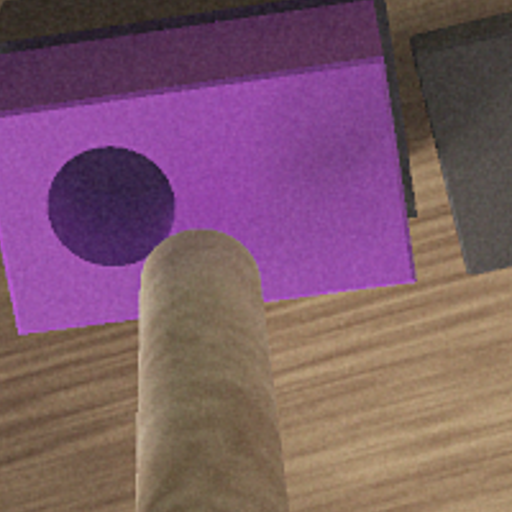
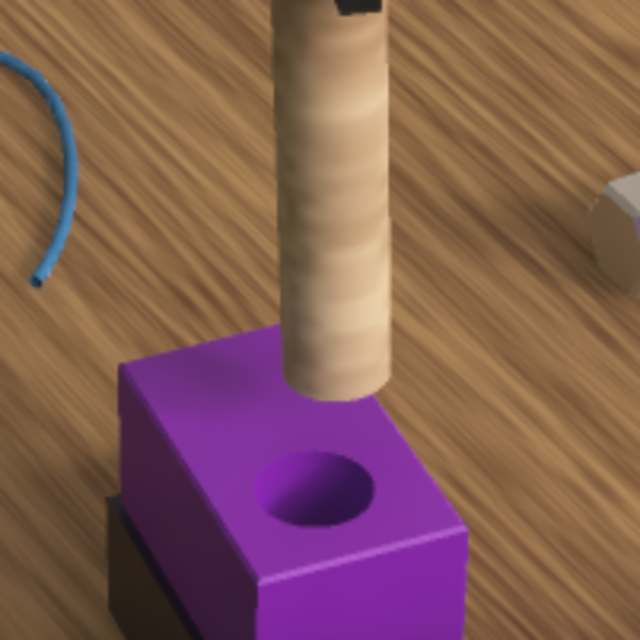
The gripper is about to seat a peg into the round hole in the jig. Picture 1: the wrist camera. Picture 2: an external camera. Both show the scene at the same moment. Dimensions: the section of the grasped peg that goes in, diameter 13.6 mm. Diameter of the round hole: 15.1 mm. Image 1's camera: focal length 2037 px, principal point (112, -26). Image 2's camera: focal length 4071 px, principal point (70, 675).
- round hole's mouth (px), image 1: (111, 207)
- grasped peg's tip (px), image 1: (200, 284)
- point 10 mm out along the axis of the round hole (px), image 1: (104, 240)
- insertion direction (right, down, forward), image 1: [0.07, -0.27, 0.96]
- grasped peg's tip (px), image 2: (336, 370)
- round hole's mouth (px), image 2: (314, 489)
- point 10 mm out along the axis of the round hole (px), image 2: (315, 425)
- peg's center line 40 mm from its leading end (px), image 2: (330, 93)
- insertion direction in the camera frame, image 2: [0.03, 0.75, 0.67]
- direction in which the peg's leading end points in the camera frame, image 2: [0.06, 0.77, 0.63]
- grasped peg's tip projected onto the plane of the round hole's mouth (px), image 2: (335, 431)
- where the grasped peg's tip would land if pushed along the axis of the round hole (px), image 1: (203, 250)
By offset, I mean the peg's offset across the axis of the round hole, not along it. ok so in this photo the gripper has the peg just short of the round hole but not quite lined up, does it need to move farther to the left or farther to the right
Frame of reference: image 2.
farther to the left
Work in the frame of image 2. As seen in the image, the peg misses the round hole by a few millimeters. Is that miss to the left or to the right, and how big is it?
To the right, 2.5 mm
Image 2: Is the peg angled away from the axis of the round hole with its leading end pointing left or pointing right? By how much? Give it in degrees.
right, 2 deg
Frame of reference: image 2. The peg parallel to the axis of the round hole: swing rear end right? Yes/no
yes
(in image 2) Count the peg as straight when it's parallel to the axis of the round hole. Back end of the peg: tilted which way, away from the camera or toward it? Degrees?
Away from the camera, 2°
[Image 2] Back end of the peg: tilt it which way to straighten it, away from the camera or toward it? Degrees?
Toward the camera, 2°
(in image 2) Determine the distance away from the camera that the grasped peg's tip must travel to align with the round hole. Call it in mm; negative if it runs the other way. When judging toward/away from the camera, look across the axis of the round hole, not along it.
-11.7
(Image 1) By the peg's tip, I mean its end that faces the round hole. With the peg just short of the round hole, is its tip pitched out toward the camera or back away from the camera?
Back away from the camera
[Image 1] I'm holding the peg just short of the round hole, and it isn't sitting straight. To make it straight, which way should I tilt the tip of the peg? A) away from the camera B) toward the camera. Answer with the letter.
B
